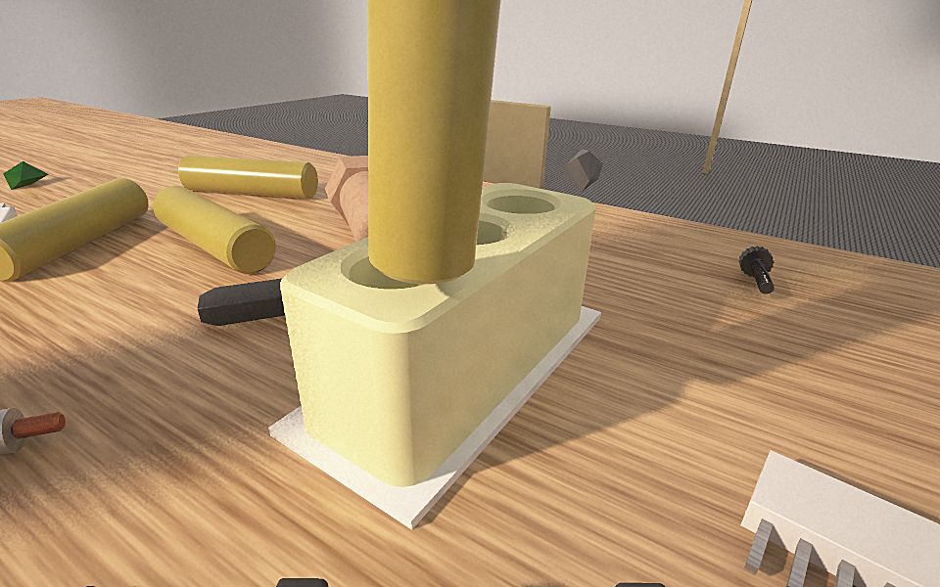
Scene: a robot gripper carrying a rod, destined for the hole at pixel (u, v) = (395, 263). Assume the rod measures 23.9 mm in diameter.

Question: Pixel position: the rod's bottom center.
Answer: [422, 263]
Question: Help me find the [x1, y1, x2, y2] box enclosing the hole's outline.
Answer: [348, 245, 442, 285]
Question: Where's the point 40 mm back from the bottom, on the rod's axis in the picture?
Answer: [431, 74]
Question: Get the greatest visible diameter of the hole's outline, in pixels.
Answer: 94 px
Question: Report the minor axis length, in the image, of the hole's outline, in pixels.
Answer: 39 px
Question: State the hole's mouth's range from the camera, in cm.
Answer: 13.4 cm
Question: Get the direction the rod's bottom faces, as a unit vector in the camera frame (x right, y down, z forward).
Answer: [-0.08, 0.88, 0.46]
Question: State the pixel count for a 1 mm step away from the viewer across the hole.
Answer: 1.6
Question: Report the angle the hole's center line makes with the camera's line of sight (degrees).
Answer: 65°
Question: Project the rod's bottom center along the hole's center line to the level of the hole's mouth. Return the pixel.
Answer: [422, 292]
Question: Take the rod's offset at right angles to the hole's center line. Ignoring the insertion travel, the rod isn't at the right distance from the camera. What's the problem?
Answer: It's too close to the camera.
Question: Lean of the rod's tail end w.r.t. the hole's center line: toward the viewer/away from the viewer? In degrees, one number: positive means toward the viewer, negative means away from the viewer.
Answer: -1
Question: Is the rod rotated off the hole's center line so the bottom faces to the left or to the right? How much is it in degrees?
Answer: left, 4°
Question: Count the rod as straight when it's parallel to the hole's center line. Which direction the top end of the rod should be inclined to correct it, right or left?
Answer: It should be inclined to the left.
